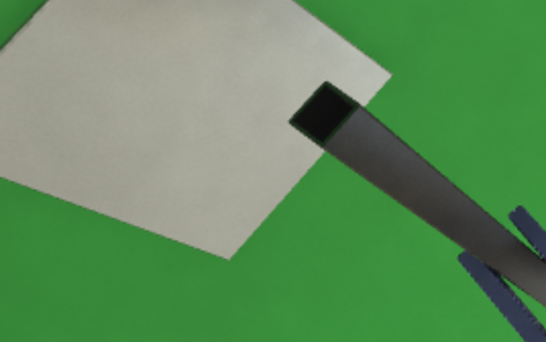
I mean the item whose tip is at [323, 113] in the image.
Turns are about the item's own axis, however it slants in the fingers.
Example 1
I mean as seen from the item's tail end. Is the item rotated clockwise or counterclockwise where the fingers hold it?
Clockwise

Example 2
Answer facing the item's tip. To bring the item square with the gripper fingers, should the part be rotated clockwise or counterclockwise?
Clockwise
